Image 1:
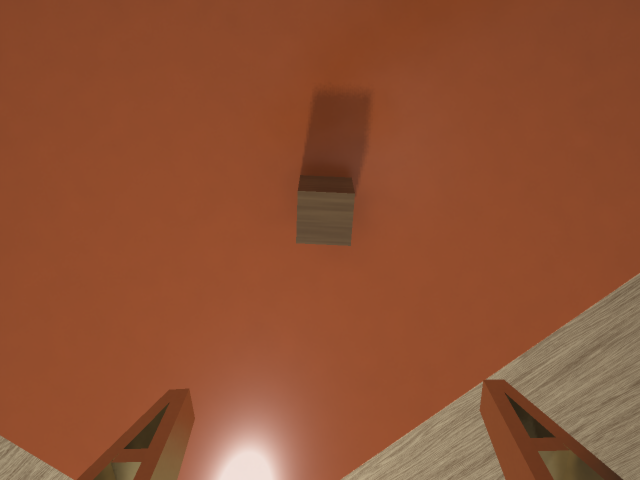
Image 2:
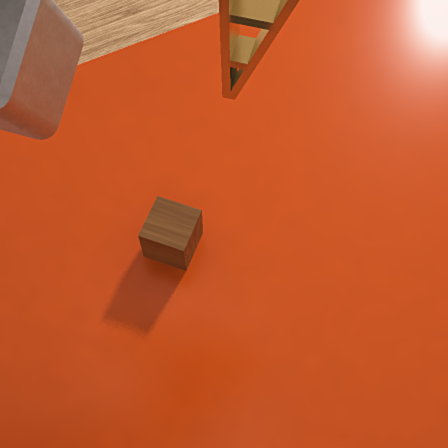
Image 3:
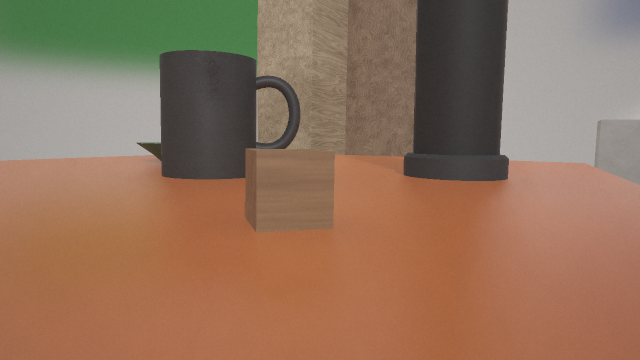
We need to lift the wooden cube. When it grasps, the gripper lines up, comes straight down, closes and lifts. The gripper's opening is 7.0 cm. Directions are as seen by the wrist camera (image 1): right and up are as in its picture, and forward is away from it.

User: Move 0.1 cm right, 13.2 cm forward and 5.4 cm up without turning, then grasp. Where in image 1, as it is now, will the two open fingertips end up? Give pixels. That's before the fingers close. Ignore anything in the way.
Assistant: [261, 213] and [395, 207]

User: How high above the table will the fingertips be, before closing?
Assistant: 1.4 cm

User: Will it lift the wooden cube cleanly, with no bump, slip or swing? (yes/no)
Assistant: yes
